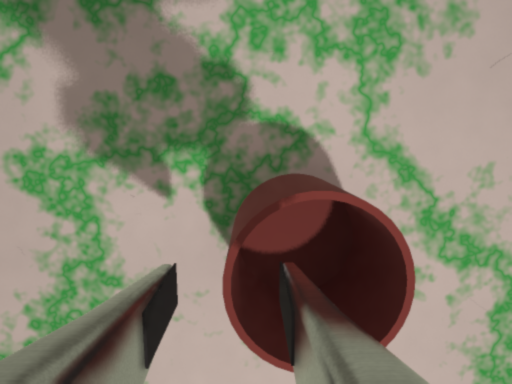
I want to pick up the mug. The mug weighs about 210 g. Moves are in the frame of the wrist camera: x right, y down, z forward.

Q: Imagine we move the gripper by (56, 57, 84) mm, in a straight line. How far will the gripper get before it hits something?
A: About 43 mm
